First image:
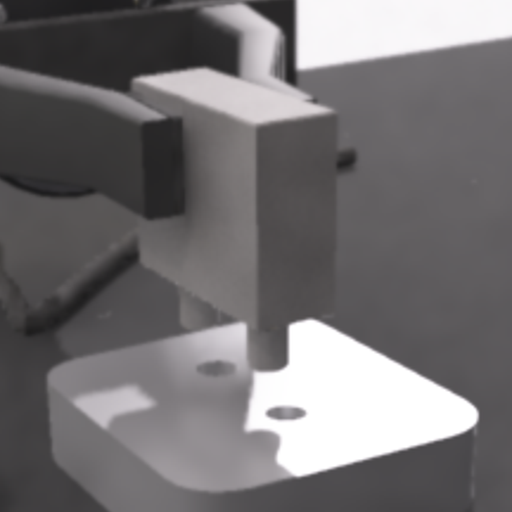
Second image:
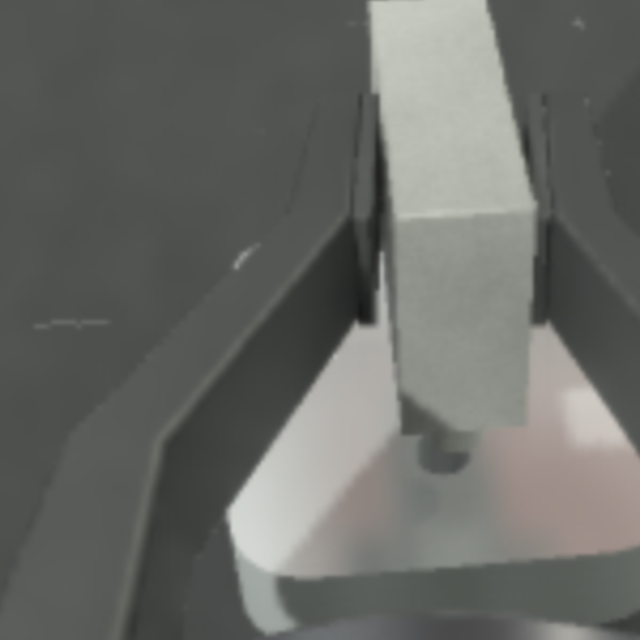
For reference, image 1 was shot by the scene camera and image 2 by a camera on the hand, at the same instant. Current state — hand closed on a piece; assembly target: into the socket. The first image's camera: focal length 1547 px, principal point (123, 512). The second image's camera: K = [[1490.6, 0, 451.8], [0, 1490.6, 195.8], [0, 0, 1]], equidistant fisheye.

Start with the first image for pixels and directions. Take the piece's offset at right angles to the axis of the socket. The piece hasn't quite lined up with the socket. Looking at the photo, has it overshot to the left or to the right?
It has overshot to the left.

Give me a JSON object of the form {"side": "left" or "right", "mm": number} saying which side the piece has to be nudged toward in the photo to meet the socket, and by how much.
{"side": "right", "mm": 3.1}

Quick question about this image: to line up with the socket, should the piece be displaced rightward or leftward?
It should be displaced rightward.

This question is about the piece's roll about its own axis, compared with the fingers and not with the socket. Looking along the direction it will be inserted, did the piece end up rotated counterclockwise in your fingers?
Yes

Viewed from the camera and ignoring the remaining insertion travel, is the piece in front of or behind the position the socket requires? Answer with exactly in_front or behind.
behind
